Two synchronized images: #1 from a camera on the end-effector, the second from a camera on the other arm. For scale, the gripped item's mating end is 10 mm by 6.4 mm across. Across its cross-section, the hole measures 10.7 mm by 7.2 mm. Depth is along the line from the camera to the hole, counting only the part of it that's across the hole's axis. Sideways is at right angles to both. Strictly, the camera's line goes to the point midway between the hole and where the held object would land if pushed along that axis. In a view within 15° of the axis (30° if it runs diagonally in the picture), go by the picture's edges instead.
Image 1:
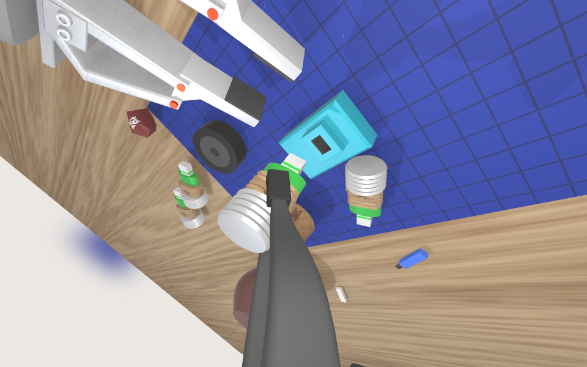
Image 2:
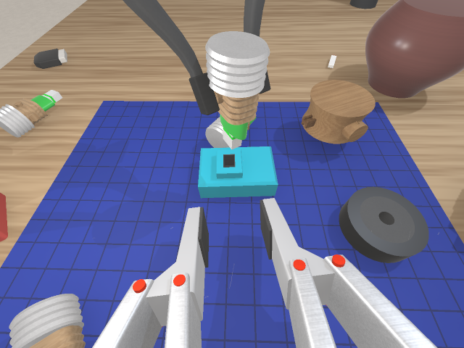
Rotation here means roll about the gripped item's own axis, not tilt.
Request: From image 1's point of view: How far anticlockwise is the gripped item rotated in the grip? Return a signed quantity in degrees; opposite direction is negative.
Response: 0
